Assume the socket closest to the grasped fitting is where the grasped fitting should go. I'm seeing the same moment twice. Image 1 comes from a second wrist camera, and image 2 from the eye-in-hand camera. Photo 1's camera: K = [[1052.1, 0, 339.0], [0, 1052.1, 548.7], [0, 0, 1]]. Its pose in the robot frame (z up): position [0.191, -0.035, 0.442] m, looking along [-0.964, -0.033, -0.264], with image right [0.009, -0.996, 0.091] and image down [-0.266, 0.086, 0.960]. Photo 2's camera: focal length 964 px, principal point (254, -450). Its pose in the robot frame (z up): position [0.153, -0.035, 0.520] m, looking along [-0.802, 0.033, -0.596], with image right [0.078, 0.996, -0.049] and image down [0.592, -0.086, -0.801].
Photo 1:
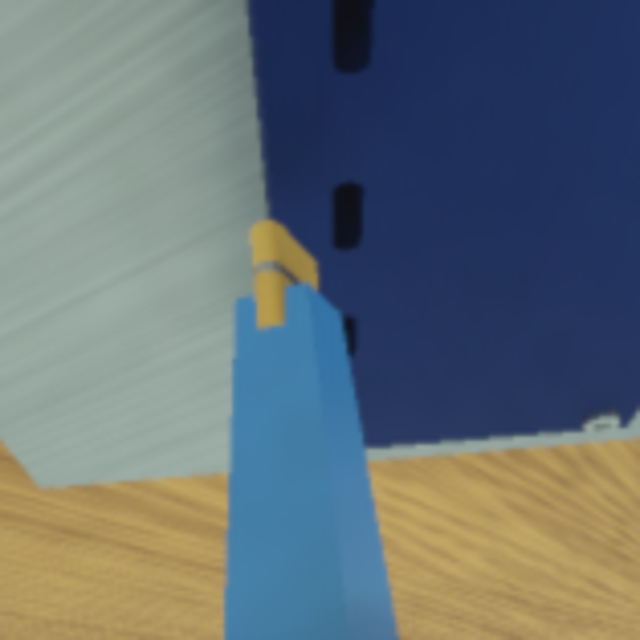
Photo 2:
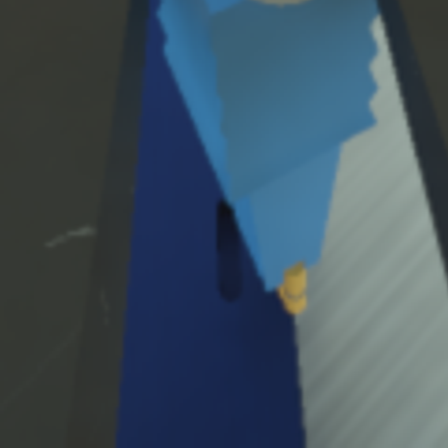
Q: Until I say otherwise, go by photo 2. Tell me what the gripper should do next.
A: Swing the grasped fitting's tail end 6 degrees nearer to the camera, pivoting on its tip. Turn it 22 degrees clockwise, as seen from its tail end. Shift the grasped fitting 5.3 mm to the left and 4.0 mm further from the camera. Then guide it straight in.
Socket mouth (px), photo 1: (347, 217)
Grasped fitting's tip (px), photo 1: (284, 245)
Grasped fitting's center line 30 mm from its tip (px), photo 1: (313, 614)
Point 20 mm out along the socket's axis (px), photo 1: (370, 436)
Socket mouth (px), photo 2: (228, 247)
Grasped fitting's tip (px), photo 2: (279, 265)
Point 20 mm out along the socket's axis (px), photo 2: (215, 174)
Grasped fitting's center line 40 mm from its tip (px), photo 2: (263, 40)
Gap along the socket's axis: 4.3 mm
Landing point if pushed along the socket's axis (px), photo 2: (280, 279)
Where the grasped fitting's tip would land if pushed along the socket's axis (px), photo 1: (280, 198)
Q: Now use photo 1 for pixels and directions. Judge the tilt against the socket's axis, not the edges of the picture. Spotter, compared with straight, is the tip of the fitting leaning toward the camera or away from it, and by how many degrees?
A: Toward the camera, 6°
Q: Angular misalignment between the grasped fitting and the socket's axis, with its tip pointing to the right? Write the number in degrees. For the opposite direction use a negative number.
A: 1
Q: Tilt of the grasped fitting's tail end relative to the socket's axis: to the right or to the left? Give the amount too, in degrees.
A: Left, 1 degree
